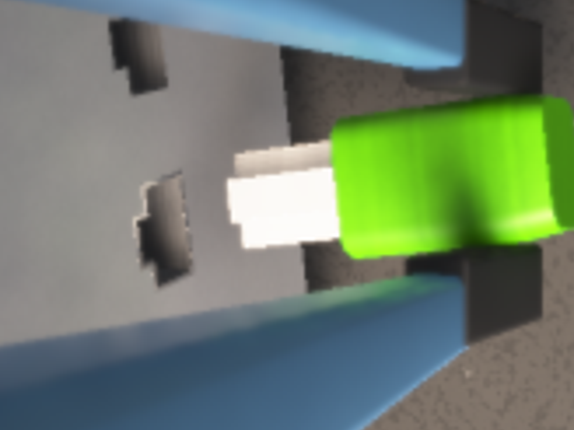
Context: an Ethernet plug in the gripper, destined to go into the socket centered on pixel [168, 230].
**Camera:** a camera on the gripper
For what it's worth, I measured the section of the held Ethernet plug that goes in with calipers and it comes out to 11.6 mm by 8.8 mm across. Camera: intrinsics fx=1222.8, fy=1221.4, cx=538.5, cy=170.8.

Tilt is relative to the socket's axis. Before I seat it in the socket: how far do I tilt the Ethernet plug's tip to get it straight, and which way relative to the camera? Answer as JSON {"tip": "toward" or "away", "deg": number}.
{"tip": "toward", "deg": 1.7}
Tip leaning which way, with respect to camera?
Away from the camera.
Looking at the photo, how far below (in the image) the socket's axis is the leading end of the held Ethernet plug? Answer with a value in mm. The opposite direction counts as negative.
-3.8
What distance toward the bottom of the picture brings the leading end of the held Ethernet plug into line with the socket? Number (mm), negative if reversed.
3.8
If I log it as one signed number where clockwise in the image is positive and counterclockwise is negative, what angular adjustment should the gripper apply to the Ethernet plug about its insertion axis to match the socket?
-12.3°
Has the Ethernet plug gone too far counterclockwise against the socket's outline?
No
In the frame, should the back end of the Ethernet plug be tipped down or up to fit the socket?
down
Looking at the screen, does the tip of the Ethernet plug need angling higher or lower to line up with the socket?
Higher
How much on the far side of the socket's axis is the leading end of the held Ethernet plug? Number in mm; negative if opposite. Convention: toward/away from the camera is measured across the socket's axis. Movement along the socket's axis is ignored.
10.3
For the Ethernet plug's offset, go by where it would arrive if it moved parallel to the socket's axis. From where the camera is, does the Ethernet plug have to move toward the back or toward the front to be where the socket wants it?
front
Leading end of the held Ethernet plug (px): (253, 200)
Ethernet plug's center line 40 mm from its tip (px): (551, 164)
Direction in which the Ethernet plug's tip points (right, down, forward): [-0.93, 0.11, 0.34]
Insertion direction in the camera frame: [-0.95, 0.00, 0.32]
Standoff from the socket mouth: 5.1 mm
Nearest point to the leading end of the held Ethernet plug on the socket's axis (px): (205, 231)
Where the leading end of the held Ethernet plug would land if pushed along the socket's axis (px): (218, 200)
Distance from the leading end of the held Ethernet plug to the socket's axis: 11.0 mm
